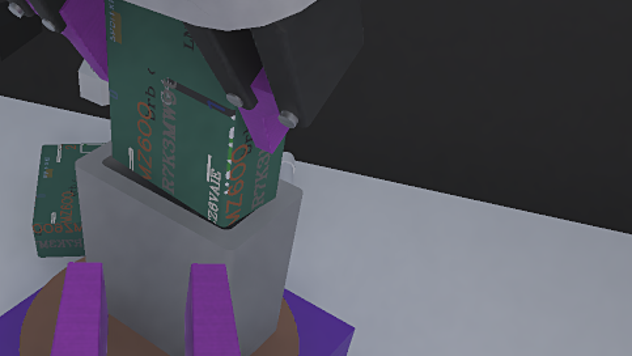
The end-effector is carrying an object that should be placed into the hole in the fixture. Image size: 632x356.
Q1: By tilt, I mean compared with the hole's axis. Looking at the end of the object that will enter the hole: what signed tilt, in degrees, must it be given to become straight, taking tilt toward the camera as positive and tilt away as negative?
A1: -2°
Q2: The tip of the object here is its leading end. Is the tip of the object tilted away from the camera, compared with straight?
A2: No
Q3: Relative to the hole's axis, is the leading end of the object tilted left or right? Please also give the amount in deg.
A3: 0°
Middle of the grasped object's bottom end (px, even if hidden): (191, 176)
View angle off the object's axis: 57°
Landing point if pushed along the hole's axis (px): (190, 179)
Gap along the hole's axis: 1 mm
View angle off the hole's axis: 55°
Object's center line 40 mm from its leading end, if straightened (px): (195, 62)
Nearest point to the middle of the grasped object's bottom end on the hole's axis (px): (186, 173)
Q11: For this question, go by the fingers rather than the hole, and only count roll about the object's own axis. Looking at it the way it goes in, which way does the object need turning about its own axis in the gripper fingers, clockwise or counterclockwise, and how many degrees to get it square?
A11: 6° counterclockwise
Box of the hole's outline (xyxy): [98, 130, 278, 232]
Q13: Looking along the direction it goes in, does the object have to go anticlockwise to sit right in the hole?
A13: Yes
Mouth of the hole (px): (186, 177)
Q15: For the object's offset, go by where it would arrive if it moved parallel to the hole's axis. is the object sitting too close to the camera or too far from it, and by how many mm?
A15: too close to the camera, 2 mm
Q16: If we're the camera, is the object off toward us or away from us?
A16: toward us
